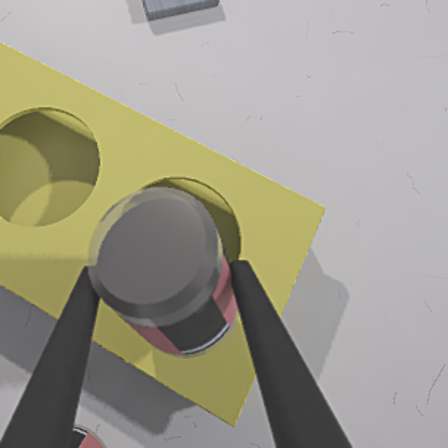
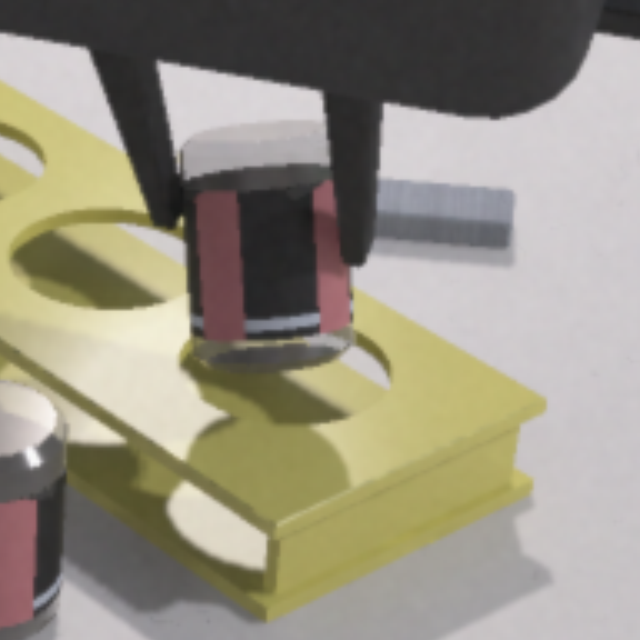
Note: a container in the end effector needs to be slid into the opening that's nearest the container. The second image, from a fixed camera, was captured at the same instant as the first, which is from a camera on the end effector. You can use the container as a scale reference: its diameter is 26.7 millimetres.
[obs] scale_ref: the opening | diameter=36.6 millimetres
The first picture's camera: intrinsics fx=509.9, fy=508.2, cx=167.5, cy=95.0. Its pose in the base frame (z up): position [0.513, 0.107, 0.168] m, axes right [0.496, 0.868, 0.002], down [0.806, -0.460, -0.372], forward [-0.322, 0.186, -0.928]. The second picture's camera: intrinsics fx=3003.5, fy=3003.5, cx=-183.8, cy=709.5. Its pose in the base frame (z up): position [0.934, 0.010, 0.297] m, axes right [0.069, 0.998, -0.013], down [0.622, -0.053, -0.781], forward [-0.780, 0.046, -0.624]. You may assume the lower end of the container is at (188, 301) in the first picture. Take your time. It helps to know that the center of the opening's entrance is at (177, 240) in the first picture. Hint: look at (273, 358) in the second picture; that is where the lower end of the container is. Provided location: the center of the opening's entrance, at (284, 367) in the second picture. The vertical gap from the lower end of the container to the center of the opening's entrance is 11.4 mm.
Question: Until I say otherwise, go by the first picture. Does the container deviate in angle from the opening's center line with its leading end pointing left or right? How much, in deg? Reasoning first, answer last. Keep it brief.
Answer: Leading end at (188, 301)
30 mm back along its center line: (158, 257)
If it were straight, that would be at (194, 301)
The difference has a component of 35.6 px left
At about 5.0 px/mm, that's 35.6 / 5.0 = 7.1 mm
Its rear end leans asin(7.1 / 30) = 14° that way, so its leading end points right
Answer: 14 deg right
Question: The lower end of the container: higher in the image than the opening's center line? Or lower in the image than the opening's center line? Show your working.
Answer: Leading end at (188, 301), opening at (177, 240)
Gap along the axis ≈ 11.4 mm
Pushed straight in, it lands at (186, 301)
Its miss has a component of 60.4 px toward the bottom of the picture
Scale that way ≈ 3.81 px/mm
Offset = 60.4 / 3.81 = 15.9 mm
Answer: lower
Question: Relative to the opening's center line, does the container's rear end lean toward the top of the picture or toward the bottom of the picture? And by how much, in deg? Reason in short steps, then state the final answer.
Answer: Leading end at (188, 301)
30 mm back along its center line: (158, 257)
If it were straight, that would be at (194, 301)
The difference has a component of 44.6 px toward the top of the picture
At about 5.3 px/mm, that's 44.6 / 5.3 = 8.4 mm
Its rear end leans asin(8.4 / 30) = 16° that way, so its leading end points toward the bottom of the picture
Answer: 16 deg up
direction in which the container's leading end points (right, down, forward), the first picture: [0.24, 0.61, 0.76]
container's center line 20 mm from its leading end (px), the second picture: (266, 238)
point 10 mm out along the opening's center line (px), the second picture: (289, 317)
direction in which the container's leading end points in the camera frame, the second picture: [0.10, 0.95, 0.30]
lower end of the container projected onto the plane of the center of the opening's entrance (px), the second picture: (268, 416)
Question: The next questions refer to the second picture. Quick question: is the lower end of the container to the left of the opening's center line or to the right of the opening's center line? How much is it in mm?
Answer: 2.0 mm left
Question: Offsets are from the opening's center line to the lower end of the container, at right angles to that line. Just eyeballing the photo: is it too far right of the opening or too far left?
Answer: It's too far left.
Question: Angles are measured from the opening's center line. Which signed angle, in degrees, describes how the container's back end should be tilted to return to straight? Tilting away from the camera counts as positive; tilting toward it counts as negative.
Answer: -20°
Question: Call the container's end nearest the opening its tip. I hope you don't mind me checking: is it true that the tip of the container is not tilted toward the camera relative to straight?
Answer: No
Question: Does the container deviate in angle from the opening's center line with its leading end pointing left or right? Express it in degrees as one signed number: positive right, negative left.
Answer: +9
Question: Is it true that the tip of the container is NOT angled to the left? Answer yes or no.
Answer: yes
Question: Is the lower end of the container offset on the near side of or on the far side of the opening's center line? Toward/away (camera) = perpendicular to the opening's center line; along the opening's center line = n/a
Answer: near side
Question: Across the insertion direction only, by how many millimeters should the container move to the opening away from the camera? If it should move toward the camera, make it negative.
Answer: +15.9 mm
